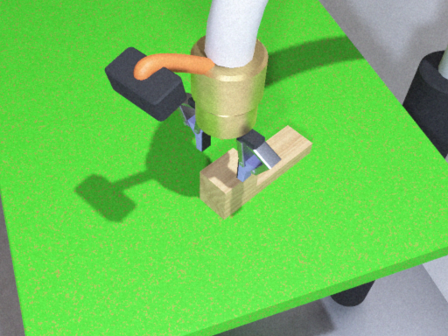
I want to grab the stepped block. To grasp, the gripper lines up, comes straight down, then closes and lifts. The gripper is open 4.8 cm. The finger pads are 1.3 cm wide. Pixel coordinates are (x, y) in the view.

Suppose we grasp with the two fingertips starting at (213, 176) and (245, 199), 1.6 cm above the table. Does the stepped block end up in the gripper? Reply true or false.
true
